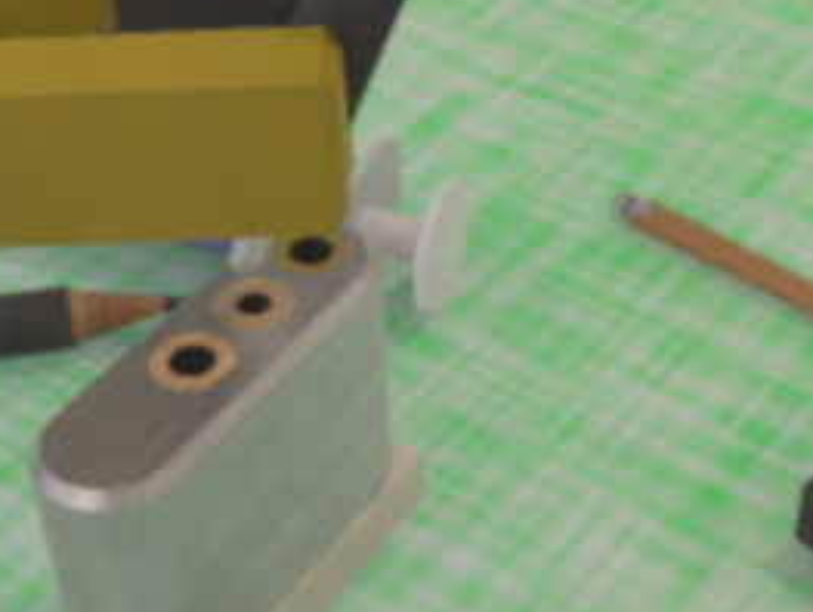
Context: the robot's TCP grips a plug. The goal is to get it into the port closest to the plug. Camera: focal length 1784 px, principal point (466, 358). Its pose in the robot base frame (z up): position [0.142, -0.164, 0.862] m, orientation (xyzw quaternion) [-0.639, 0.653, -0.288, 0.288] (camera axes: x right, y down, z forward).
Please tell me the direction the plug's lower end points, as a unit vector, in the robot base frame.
[-0.05, 0.39, -0.92]

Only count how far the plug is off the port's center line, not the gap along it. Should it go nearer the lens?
Yes

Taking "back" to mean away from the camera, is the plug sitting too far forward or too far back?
too far back

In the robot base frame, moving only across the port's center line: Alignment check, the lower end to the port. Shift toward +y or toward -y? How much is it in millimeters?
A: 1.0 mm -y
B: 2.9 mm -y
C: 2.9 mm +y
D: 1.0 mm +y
A

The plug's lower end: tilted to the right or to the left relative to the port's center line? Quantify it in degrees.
Left, 23°

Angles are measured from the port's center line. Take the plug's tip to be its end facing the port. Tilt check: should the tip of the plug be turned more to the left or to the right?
right

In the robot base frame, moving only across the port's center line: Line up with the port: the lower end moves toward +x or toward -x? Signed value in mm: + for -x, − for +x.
+1.7
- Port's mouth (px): (253, 304)
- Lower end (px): (243, 266)
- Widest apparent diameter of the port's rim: 37 px
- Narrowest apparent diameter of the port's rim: 23 px
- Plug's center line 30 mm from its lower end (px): (324, 68)
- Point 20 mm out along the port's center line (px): (238, 173)
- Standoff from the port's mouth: 4.6 mm
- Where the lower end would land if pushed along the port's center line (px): (246, 295)
